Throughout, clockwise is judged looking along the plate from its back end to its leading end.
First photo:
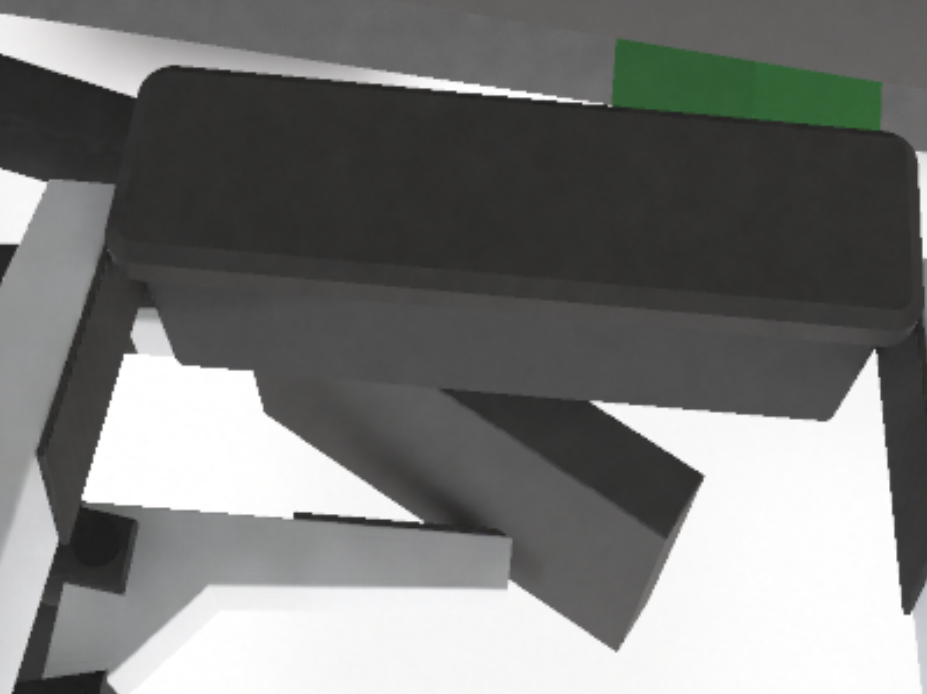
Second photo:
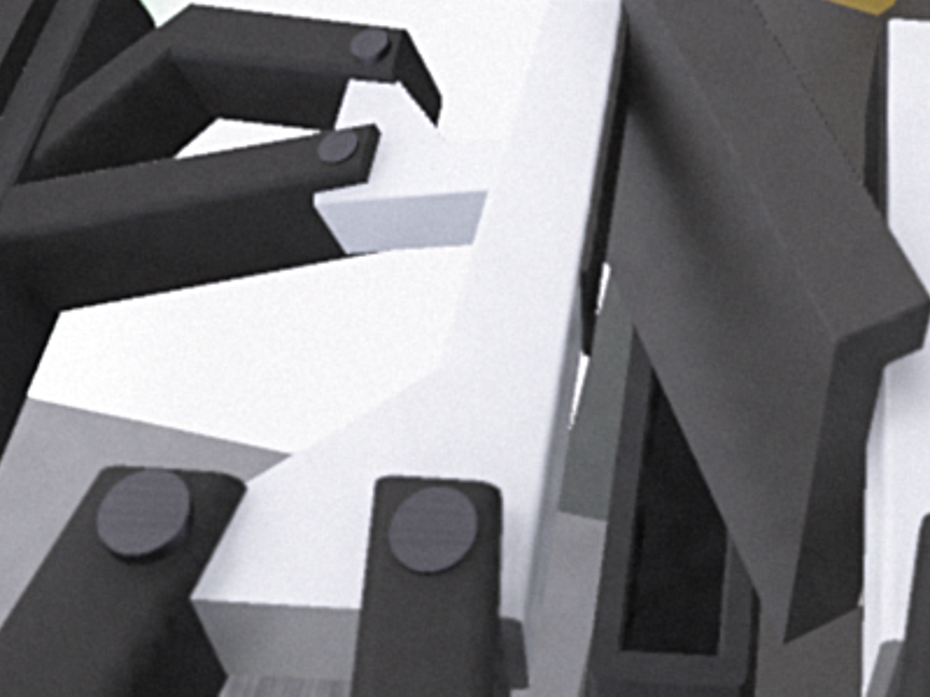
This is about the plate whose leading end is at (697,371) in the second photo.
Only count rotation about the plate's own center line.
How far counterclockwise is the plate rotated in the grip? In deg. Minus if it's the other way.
29
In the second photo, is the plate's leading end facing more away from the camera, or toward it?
Away
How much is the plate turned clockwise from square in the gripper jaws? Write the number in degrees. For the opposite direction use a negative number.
-29
